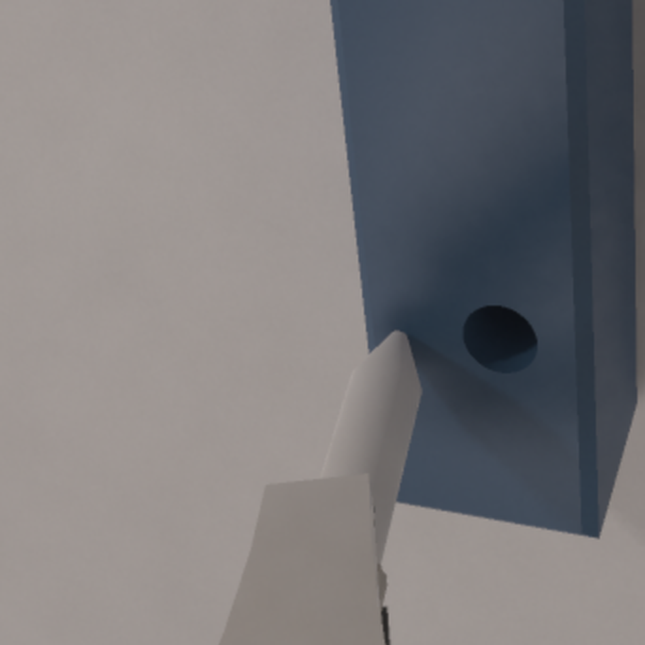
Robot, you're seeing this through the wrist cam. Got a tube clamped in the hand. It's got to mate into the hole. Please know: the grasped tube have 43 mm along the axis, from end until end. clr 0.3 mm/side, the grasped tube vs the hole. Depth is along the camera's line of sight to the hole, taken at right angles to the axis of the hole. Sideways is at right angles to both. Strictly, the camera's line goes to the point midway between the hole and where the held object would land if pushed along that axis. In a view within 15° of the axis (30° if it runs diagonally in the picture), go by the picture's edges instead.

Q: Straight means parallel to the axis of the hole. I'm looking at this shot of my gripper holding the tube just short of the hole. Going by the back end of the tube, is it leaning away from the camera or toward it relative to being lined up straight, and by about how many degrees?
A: Away from the camera, 11.6°

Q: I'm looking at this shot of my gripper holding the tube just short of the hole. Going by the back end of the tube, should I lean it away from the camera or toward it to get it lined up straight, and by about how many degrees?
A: Toward the camera, 11.6°

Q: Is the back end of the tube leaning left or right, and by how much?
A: Right, 14.0°

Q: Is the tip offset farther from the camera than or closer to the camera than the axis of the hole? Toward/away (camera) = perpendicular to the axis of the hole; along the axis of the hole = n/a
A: Farther

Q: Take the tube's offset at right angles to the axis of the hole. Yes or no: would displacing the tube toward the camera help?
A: Yes
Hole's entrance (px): [499, 339]
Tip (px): [398, 337]
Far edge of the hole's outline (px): [482, 366]
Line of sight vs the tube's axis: 49.5°
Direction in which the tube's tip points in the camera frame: [0.22, -0.61, 0.76]

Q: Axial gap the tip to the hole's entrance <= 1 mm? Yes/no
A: Yes
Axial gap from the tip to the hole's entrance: 0.0005 m
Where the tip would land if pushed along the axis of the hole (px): [400, 335]
